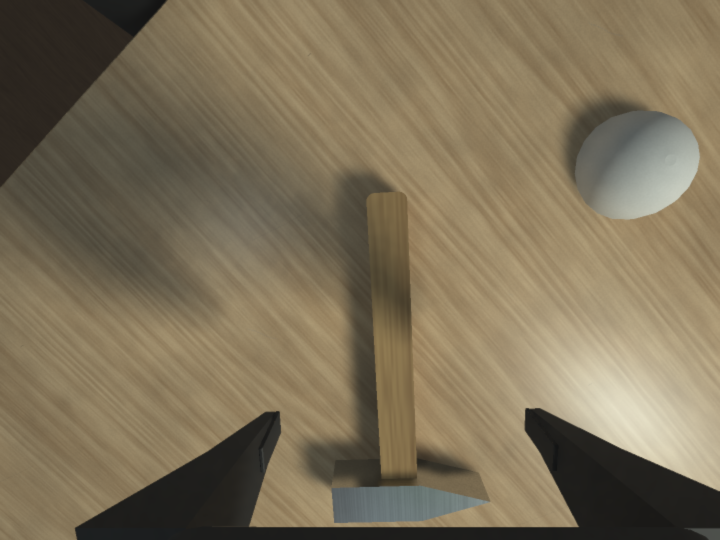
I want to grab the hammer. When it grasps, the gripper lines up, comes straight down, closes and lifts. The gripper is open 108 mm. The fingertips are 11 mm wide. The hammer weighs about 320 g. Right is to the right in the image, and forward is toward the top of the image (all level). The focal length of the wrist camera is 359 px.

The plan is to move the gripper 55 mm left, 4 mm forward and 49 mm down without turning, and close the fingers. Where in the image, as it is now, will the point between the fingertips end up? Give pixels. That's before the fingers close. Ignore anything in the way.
(299, 363)

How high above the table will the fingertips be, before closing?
7 mm

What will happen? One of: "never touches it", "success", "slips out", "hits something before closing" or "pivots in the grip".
hits something before closing
